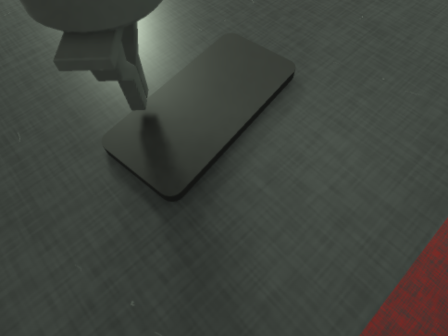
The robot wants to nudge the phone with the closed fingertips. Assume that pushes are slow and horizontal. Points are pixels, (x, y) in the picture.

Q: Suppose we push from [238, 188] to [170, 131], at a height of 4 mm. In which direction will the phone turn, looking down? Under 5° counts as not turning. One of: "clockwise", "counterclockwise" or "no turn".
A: clockwise
